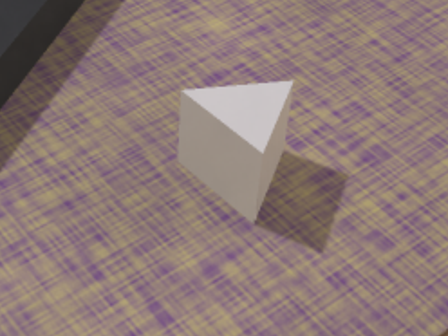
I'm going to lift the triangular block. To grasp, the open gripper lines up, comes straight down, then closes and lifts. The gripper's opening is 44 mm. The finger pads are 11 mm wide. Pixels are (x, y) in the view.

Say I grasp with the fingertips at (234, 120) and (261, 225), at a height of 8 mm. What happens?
It's held firmly, and lifts cleanly.
